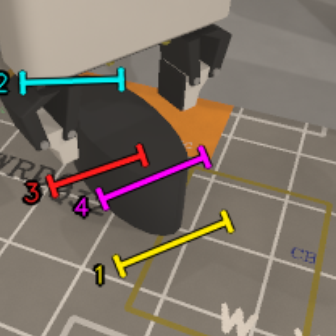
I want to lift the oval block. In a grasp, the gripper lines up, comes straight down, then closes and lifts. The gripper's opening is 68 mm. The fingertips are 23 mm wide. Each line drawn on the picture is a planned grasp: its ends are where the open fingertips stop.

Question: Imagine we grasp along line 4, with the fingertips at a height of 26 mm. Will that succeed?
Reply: Yes.
